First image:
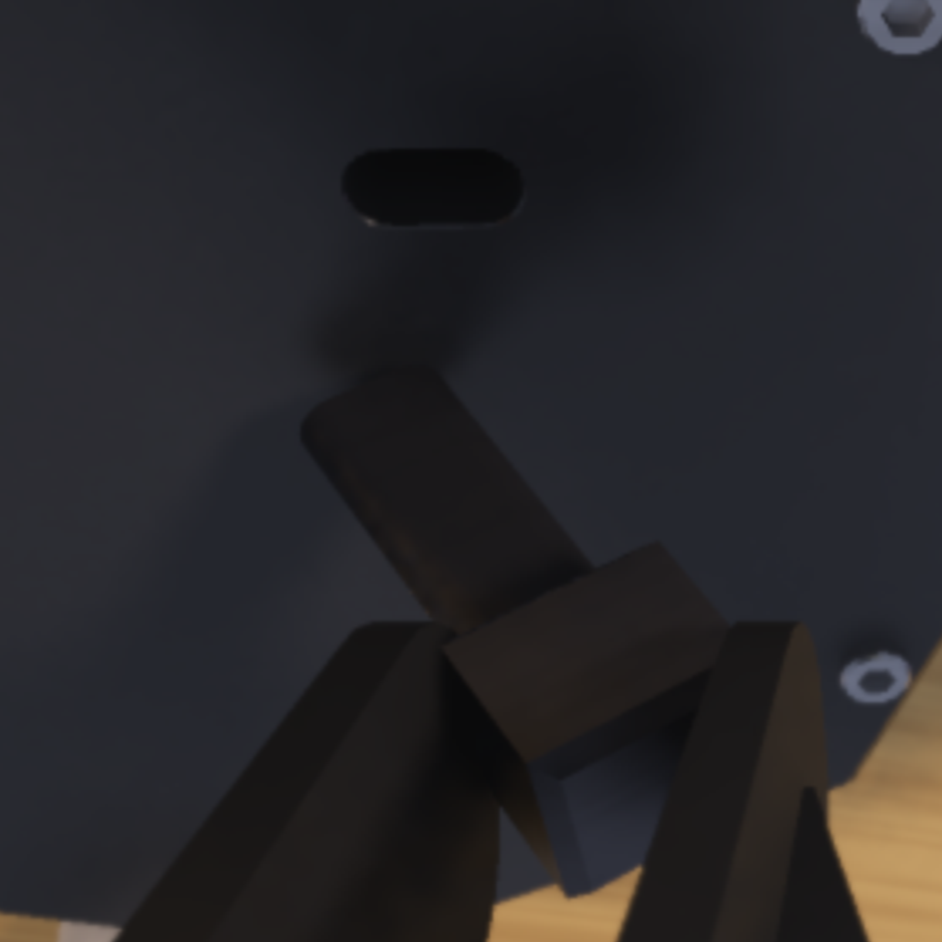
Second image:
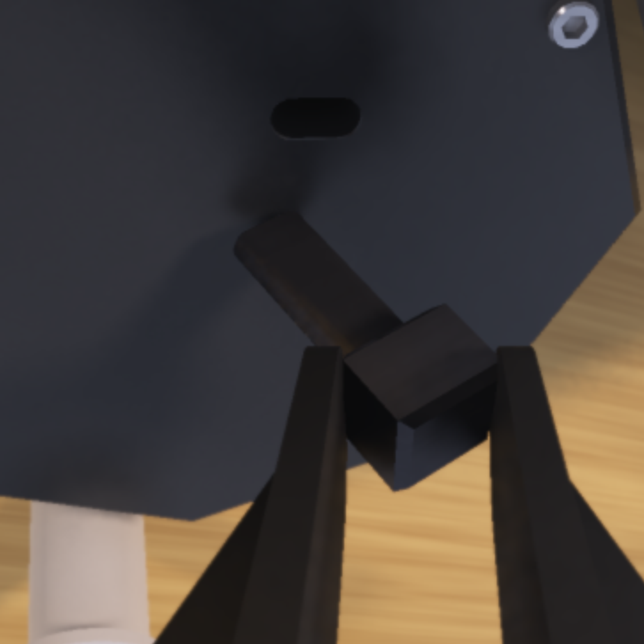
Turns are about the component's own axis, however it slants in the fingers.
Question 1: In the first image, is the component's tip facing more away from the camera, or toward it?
Away

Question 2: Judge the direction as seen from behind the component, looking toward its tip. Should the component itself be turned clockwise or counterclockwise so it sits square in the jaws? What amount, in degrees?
Counterclockwise, 3°

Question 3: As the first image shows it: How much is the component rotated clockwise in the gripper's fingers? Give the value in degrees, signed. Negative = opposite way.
3
